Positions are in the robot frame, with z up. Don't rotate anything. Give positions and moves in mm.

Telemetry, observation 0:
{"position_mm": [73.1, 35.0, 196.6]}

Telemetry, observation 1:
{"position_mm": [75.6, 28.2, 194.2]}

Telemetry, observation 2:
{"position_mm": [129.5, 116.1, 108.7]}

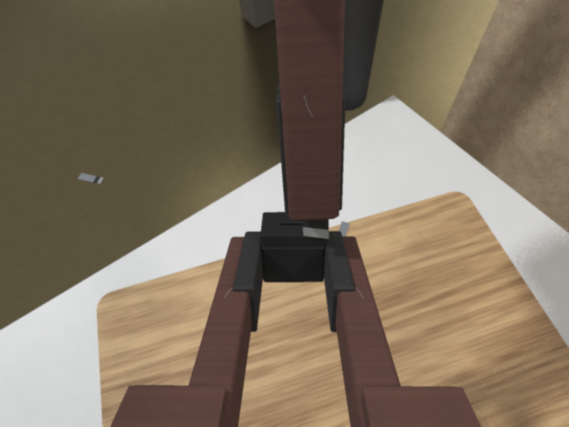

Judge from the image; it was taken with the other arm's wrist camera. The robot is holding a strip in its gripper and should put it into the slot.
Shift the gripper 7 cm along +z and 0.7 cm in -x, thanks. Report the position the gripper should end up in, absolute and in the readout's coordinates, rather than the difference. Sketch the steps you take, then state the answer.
Now at [129.5, 116.1, 108.7]
Move by [-7.0, 0.0, 70.0]
x: 129.5 - 7.0 = 122.5
y: 116.1 + 0.0 = 116.1
z: 108.7 + 70.0 = 178.7
Answer: [122.5, 116.1, 178.7]
